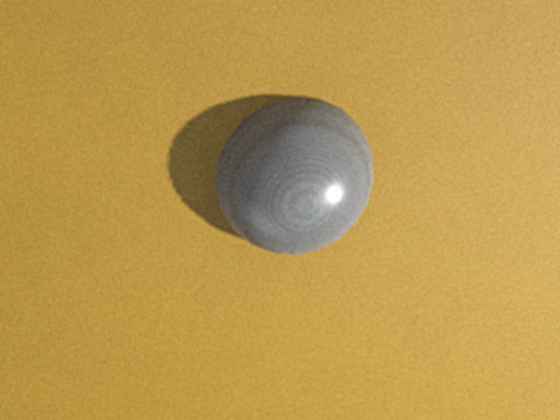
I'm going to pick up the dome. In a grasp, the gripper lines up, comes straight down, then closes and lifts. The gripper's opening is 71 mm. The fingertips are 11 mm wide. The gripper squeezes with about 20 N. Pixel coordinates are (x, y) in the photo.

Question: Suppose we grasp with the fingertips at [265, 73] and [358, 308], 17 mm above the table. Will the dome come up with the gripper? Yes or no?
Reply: No
